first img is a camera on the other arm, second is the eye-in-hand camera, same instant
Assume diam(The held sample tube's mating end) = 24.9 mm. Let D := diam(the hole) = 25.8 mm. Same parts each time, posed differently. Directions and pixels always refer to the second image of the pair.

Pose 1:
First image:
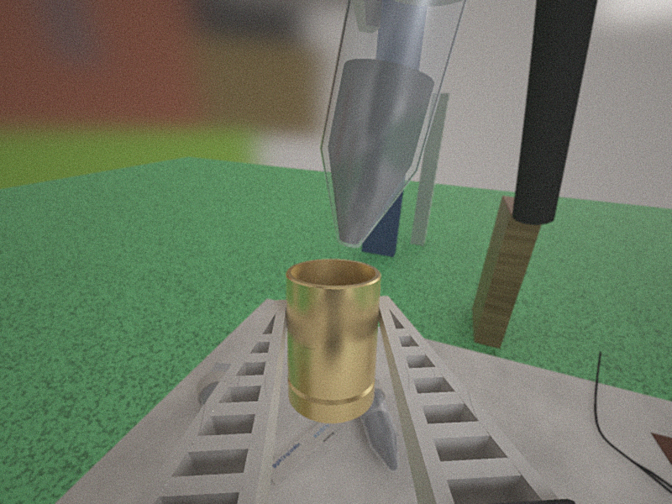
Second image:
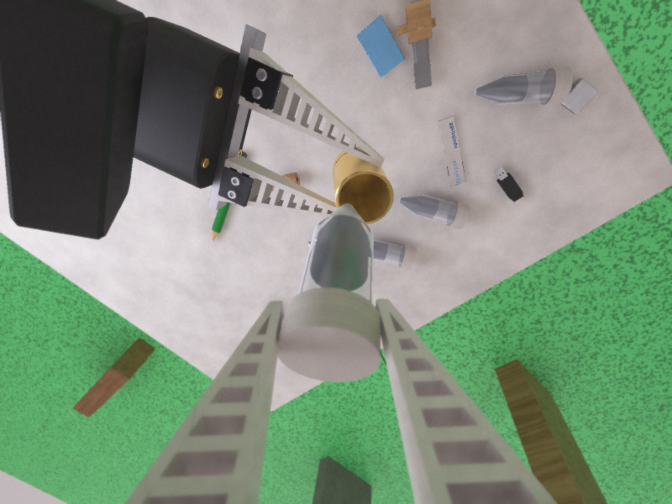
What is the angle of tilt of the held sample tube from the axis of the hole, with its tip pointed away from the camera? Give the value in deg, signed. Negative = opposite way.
-6
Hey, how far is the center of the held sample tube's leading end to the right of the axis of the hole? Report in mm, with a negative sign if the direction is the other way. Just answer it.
-9
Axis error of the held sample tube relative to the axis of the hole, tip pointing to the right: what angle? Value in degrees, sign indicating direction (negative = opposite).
+10
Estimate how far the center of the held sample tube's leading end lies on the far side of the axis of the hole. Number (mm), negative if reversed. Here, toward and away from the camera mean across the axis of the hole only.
-2
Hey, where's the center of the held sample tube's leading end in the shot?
[347, 209]
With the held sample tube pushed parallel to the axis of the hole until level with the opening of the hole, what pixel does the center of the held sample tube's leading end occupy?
[345, 199]
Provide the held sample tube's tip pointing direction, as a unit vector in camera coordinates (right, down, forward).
[0.10, -0.67, 0.74]
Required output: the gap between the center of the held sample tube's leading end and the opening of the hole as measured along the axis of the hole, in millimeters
11

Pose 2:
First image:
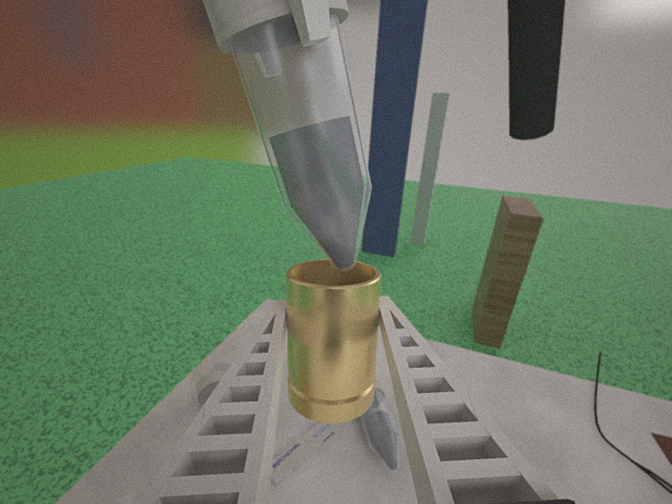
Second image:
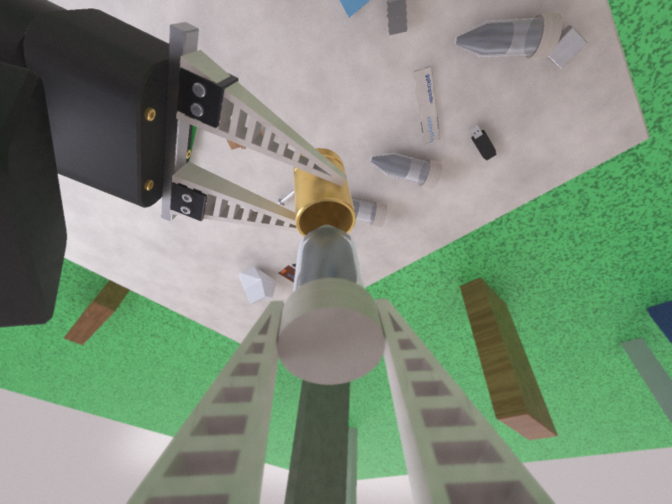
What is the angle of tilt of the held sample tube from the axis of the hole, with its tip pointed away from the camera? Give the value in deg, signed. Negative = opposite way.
+19
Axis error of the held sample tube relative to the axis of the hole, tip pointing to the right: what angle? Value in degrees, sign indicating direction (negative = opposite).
+2
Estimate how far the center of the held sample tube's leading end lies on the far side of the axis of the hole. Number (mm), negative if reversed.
+4
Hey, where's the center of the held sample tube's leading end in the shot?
[326, 230]
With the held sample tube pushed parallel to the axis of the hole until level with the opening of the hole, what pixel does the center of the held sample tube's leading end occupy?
[326, 228]
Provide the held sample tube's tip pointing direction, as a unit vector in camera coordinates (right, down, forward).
[-0.04, -0.50, 0.86]
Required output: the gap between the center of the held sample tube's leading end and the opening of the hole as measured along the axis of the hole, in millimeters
1
